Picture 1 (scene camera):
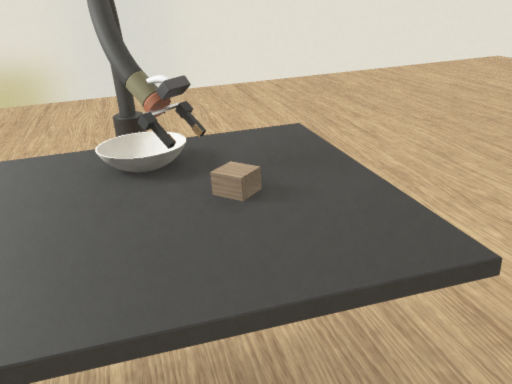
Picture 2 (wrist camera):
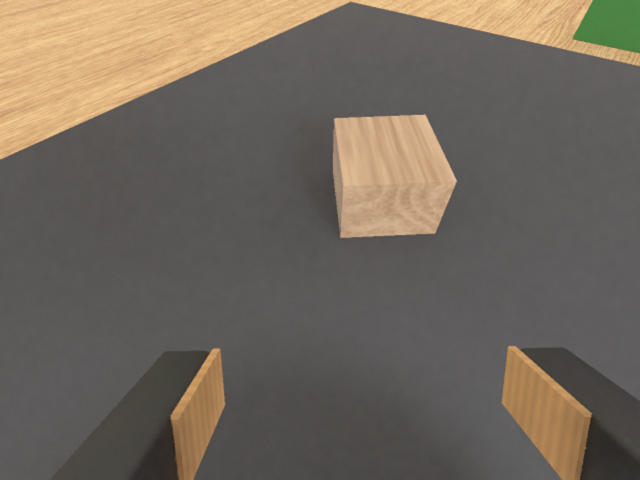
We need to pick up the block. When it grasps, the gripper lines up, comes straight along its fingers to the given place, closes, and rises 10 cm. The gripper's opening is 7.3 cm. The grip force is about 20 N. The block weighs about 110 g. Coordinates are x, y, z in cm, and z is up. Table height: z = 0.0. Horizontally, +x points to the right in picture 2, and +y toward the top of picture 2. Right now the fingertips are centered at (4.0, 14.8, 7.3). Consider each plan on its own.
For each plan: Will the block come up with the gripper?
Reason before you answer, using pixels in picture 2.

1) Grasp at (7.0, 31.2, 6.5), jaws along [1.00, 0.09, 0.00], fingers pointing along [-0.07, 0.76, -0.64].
Open fingertips: (327, 96) and (447, 89)
Their height above the table: 6.5 cm
Way in: clear.
Between the pads: nothing. They close 1.9 cm to the side of it.
Answer: No.

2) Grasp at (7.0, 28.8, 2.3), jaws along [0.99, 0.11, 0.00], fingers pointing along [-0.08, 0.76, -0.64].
Open fingertips: (328, 179) and (437, 170)
Their height above the table: 2.3 cm
Way in: clear.
The fingers overlap it by 4.0 cm from their tips.
Width at the pads: 6.2 cm
Once gripped, the pads press on it head-on.
Weight: about 110 g
Center of mass: (383, 174)
The pads can hold that.
Answer: Yes.

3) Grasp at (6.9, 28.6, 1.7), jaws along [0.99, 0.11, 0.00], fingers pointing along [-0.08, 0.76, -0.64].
Open fingertips: (327, 187) and (435, 178)
Their height above the table: 1.7 cm
Way in: clear.
The fingers overlap it by 4.3 cm from their tips.
Width at the pads: 6.2 cm
Once gripped, the pads press on it head-on.
Weight: about 110 g
Center of mass: (383, 174)
The pads can hold that.
Answer: Yes.
